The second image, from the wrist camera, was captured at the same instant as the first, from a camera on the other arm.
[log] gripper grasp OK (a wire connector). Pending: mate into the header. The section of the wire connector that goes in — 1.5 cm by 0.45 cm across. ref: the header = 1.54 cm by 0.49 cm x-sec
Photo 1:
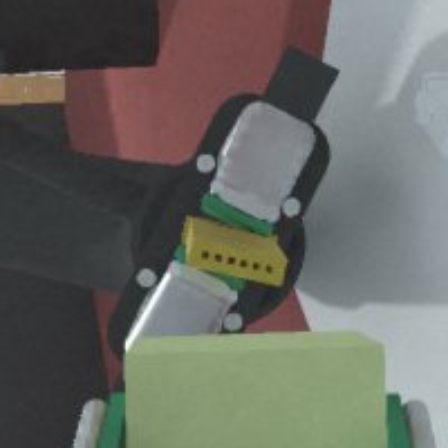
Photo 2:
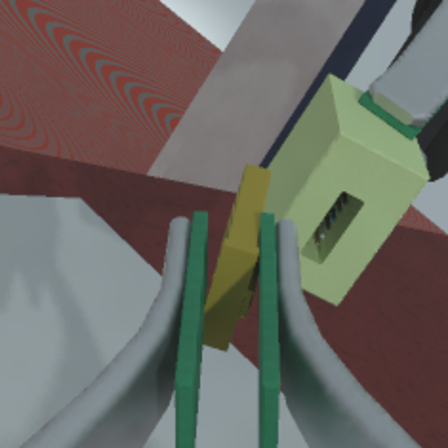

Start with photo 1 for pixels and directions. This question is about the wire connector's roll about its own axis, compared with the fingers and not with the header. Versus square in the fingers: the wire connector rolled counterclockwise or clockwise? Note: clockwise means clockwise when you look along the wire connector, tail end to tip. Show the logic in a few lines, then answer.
Across its tip, its midline runs from x=189, y=251 to x=284, y=272
Square in the fingers, that would run from x=193, y=240 to x=280, y=284
So it's rolled about 15° clockwise
=> clockwise
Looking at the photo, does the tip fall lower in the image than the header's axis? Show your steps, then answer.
Tip at x=237, y=262, header at x=258, y=395
Gap along the axis ≈ 10.9 mm
Pushed straight in, it lands at x=240, y=263
Its miss has a component of 132.2 px toward the top of the picture
Scale that way ≈ 6.95 px/mm
Offset = 132.2 / 6.95 = 19.0 mm
=> no
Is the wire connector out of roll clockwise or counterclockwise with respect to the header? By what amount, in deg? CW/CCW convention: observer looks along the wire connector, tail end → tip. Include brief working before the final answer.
Across its tip, its midline runs from x=189, y=251 to x=284, y=272
Matched to the header, that would run from x=188, y=263 to x=286, y=260
So it's rolled about 14° counterclockwise
=> 14° counterclockwise
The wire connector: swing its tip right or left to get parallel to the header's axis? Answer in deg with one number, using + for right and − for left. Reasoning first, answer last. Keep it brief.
Tip at x=237, y=262
20 mm back along its center line: x=231, y=246
If it were straight, that would be at x=233, y=260
The difference has a component of 1.4 px left
At about 5.87 px/mm, that's 1.4 / 5.87 = 0.2 mm
Its tail end leans asin(0.2 / 20) = 1° that way, so its tip points right
=> -1
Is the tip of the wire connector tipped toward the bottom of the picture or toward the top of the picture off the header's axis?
down
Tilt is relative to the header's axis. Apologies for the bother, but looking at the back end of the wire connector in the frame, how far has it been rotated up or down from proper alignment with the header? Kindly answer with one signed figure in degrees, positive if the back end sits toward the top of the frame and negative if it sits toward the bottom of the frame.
+7°
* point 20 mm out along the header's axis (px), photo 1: x=251, y=379
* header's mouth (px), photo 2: x=331, y=228
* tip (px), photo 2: x=247, y=204
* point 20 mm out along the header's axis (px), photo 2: x=341, y=293
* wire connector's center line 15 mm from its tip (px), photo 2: x=237, y=248
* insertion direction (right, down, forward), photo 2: [0.01, -0.37, 0.93]
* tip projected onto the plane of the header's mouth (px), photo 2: x=247, y=173
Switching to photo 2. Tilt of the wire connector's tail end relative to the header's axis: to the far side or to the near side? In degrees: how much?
4° to the near side
